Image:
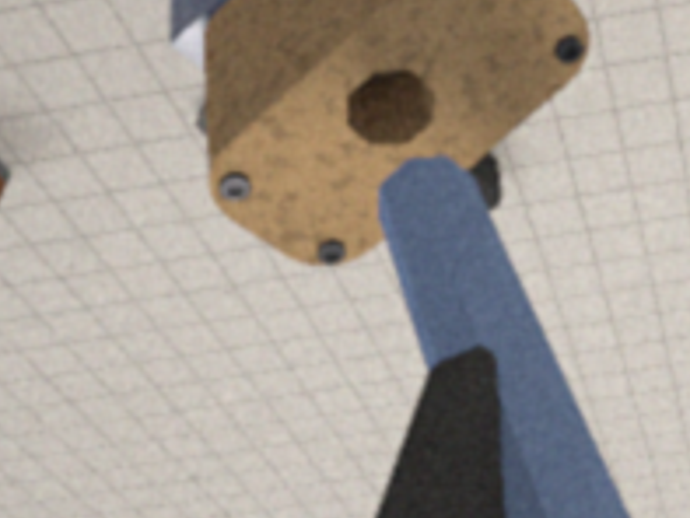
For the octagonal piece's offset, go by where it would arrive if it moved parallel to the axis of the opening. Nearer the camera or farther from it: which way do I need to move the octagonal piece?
Nearer the camera.

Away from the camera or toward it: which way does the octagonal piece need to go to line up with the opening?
toward

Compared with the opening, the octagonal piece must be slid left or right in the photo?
Left

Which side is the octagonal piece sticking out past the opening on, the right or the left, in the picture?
right

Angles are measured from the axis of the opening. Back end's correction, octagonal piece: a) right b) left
b
